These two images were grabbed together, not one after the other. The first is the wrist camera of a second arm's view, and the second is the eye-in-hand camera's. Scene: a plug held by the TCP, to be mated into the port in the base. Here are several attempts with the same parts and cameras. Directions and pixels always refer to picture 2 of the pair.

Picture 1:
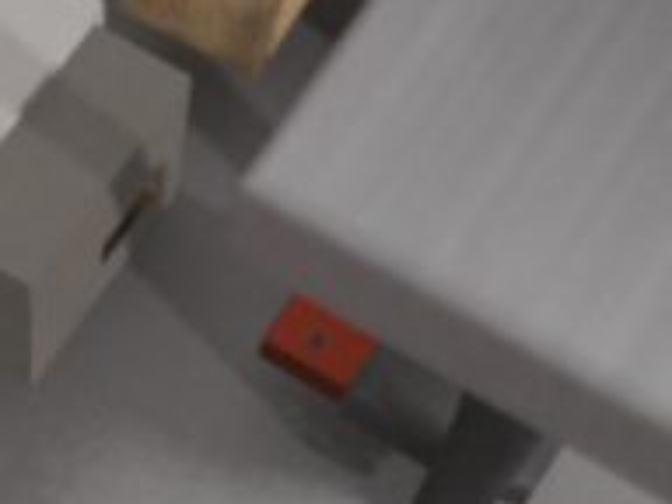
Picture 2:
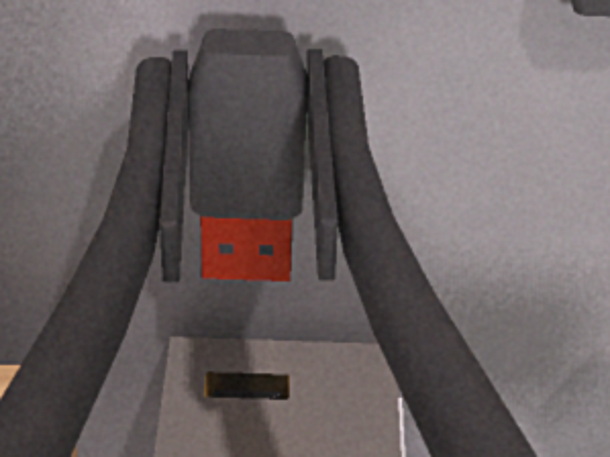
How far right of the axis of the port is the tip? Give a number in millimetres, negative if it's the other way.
0.0

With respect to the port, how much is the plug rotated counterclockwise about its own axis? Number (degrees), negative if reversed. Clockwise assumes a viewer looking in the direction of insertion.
0

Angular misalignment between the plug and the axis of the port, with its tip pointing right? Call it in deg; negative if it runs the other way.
0
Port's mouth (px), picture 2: (247, 385)
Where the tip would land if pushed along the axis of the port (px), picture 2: (247, 385)
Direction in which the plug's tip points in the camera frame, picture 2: [-0.02, 0.84, 0.55]
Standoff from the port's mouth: 22.6 mm

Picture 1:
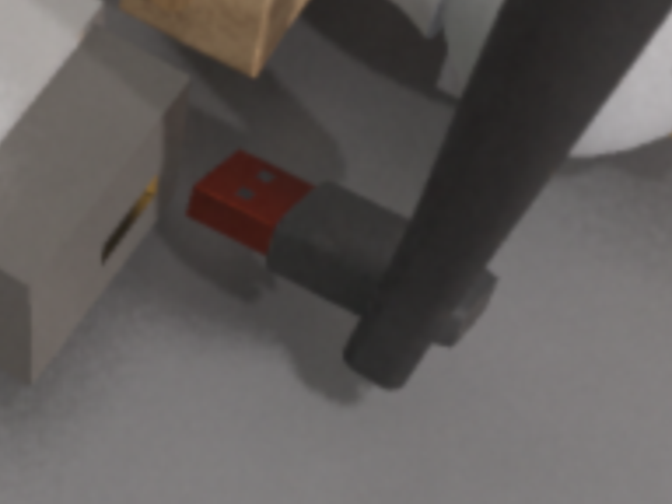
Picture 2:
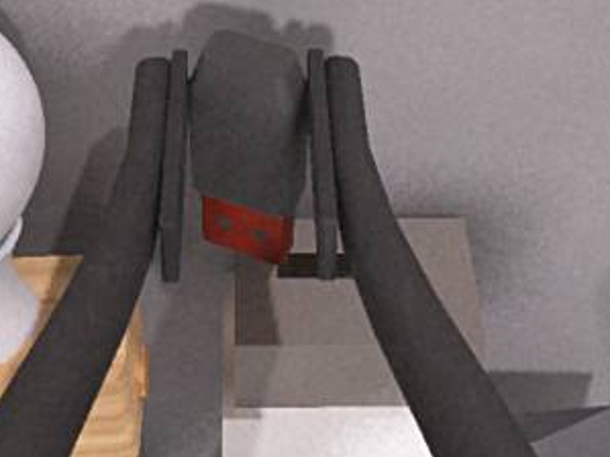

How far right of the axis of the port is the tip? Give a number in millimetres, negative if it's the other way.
-10.1

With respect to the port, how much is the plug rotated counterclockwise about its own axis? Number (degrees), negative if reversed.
-23

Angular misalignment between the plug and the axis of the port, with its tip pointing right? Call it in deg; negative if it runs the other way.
0
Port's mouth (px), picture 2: (319, 265)
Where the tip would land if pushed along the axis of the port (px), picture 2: (248, 269)
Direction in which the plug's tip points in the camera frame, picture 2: [-0.02, 0.72, 0.69]
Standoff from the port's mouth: 5.7 mm

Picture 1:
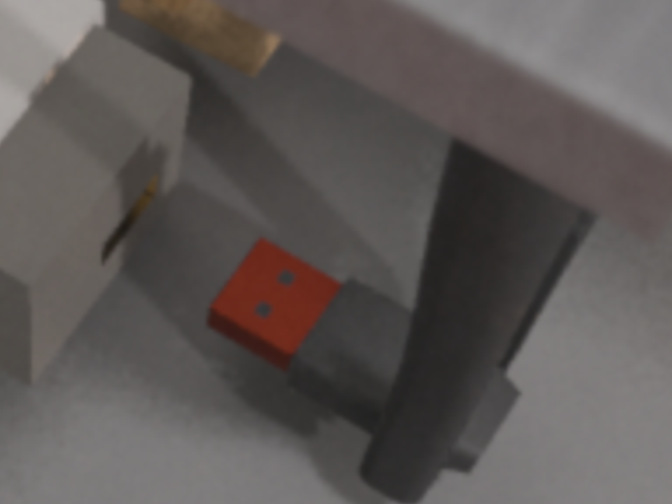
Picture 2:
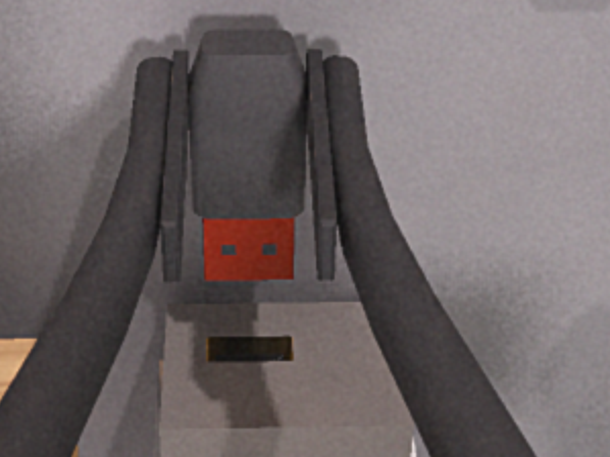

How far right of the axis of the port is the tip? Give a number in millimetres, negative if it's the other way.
0.0

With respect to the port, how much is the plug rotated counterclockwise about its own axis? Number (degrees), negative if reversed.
0

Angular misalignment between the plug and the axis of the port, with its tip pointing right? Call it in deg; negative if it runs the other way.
0
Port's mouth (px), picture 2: (249, 349)
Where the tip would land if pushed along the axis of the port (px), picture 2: (249, 349)
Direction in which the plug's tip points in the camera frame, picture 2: [-0.01, 0.84, 0.55]
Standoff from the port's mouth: 15.1 mm
